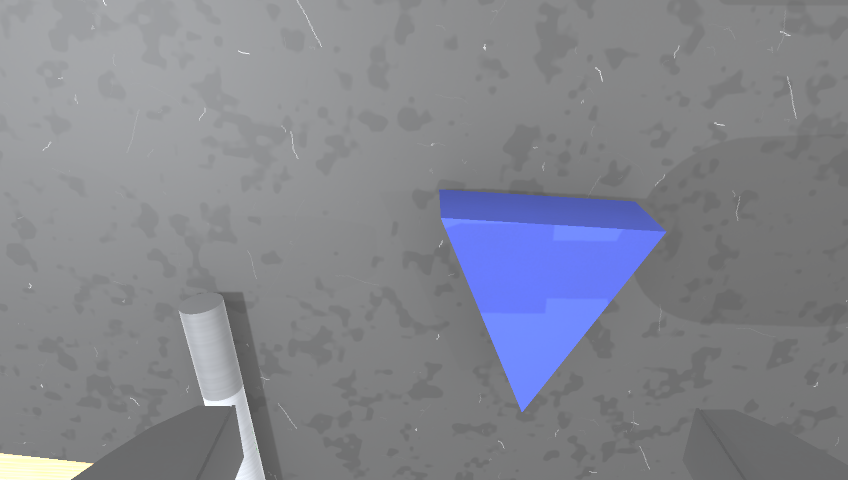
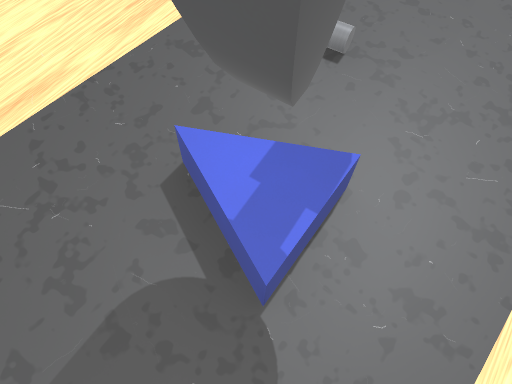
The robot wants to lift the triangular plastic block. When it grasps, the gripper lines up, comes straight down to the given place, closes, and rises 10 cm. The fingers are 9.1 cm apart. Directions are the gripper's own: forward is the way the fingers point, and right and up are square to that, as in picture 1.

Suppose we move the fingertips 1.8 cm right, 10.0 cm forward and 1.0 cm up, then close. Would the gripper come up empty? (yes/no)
yes

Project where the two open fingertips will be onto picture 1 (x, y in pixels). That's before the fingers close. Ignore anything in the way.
(372, 211) and (622, 212)

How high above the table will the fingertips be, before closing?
0.2 cm

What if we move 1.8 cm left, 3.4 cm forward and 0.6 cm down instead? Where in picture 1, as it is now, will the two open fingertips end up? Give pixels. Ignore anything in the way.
(214, 357) and (558, 360)

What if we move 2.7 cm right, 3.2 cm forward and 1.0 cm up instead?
(382, 307) and (747, 309)

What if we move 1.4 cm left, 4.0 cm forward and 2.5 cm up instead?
(223, 239) and (584, 241)

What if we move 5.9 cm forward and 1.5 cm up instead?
(297, 245) and (609, 247)

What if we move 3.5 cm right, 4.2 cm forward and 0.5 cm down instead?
(414, 336) and (744, 338)
